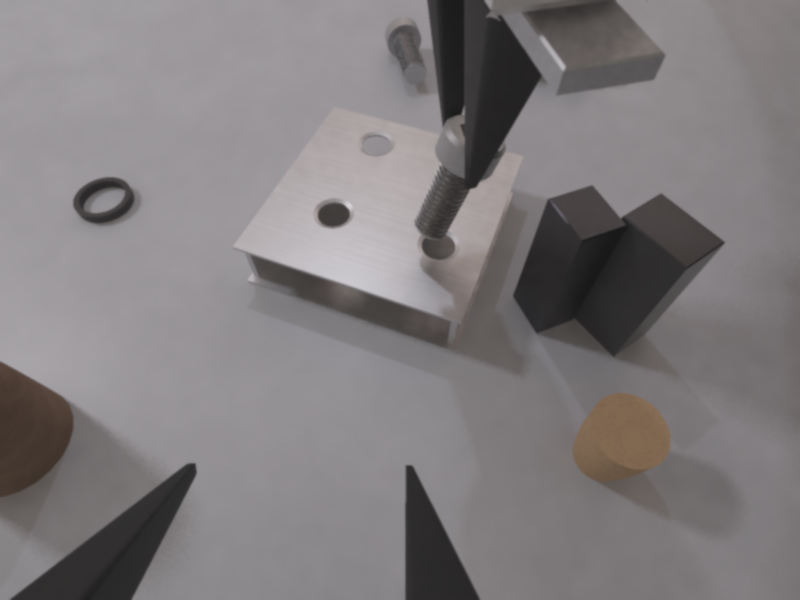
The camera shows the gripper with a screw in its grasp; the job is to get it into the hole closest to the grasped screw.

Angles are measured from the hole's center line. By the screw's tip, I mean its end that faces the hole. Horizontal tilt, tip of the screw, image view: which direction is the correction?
Right

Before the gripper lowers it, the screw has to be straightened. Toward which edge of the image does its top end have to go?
Left

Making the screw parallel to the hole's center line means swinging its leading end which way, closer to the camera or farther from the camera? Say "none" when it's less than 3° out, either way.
Farther

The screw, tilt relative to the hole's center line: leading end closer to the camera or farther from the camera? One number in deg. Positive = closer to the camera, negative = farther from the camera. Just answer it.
6

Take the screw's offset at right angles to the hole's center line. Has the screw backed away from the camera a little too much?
No

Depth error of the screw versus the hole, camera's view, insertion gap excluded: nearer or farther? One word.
nearer
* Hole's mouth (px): (438, 245)
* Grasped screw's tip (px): (430, 227)
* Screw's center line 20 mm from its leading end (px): (446, 194)
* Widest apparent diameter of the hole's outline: 34 px
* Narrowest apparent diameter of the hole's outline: 27 px
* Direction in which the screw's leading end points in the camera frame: [-0.29, 0.57, 0.77]
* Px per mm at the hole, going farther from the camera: 1.7
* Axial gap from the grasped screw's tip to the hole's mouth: 14.3 mm
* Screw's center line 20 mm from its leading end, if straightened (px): (433, 195)
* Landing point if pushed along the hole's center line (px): (428, 247)
